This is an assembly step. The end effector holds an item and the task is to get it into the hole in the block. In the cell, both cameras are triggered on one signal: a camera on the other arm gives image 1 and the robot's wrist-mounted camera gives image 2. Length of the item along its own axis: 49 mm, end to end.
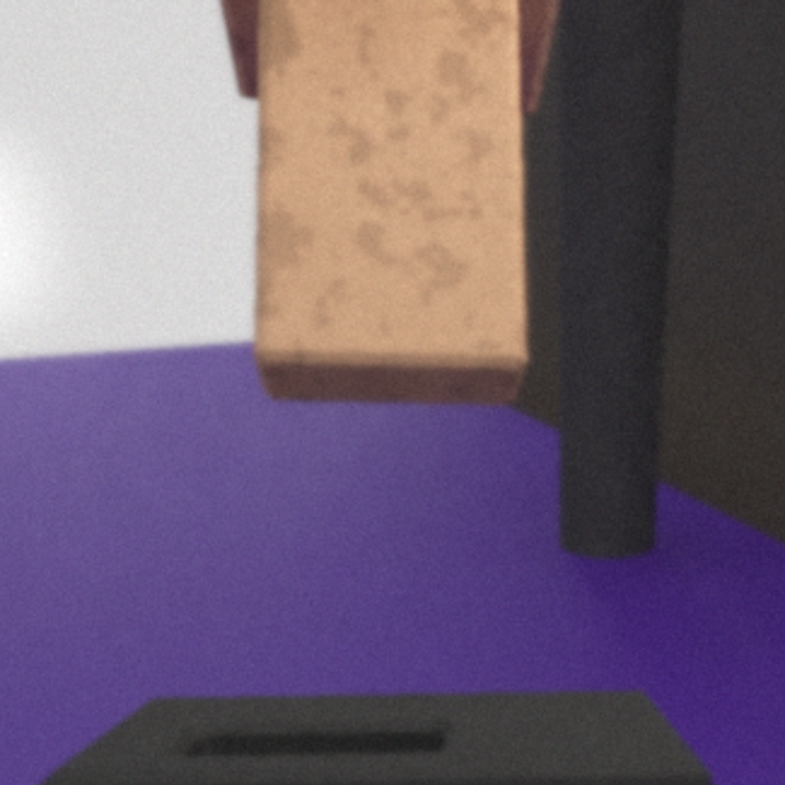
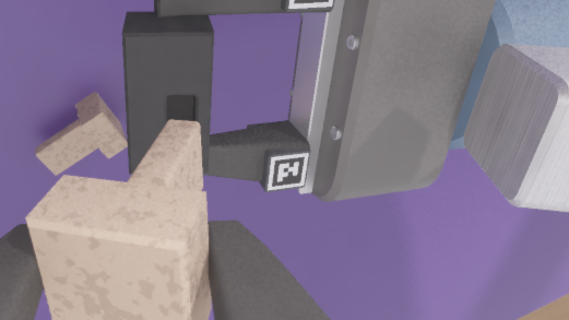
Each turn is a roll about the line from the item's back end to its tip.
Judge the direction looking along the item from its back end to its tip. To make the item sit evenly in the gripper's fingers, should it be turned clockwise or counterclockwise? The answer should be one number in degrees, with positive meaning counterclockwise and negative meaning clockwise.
-4

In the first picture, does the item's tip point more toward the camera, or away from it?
toward

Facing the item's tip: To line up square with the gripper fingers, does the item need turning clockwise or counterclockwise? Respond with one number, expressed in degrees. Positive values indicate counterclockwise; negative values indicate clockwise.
4
